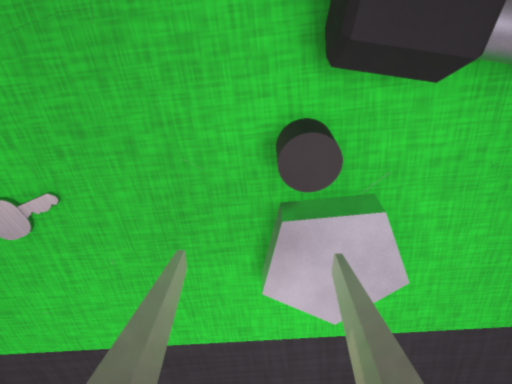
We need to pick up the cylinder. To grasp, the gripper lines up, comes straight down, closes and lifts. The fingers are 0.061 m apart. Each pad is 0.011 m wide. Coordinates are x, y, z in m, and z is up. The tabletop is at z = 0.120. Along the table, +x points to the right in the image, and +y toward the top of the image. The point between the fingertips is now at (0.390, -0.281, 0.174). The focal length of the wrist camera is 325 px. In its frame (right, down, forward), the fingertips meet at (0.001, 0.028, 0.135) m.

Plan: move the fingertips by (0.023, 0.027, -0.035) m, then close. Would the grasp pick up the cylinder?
Yes

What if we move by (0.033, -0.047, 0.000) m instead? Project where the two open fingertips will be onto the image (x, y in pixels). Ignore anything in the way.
(264, 335) and (391, 338)

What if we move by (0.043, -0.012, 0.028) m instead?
(292, 338) and (465, 342)

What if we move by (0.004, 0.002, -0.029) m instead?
(205, 217) and (330, 219)

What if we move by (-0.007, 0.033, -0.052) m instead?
(187, 140) and (307, 142)

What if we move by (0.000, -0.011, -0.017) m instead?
(195, 252) and (323, 255)

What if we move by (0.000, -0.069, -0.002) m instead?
(200, 358) and (317, 362)

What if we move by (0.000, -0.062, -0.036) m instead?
(209, 299) and (310, 301)

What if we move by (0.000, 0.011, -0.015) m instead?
(190, 217) and (328, 220)
